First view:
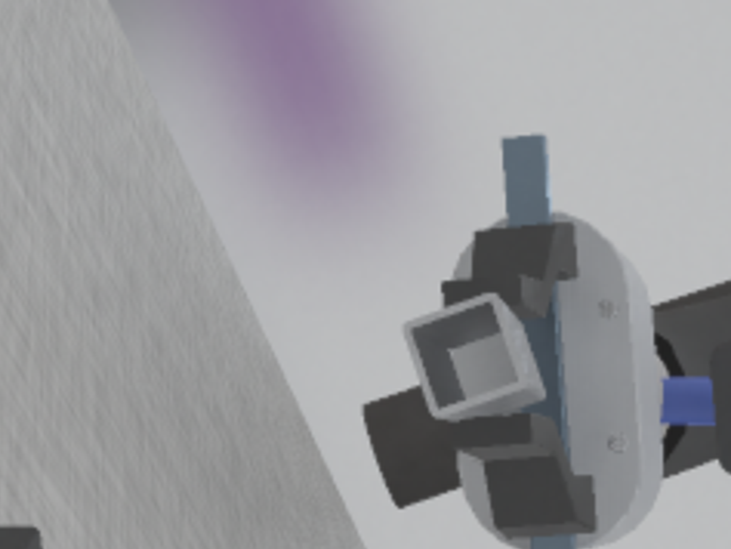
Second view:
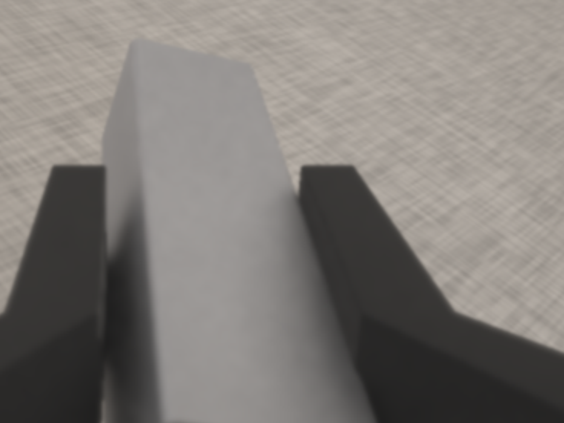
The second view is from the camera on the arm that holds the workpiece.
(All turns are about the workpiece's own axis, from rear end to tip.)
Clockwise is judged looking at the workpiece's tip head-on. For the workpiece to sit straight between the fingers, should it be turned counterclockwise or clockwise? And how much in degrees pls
Clockwise, 15 deg

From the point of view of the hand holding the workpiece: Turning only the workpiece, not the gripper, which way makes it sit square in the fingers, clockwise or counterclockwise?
Counterclockwise

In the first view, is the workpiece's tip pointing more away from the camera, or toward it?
Toward

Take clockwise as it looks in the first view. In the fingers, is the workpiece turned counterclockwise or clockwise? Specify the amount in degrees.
Counterclockwise, 15 deg
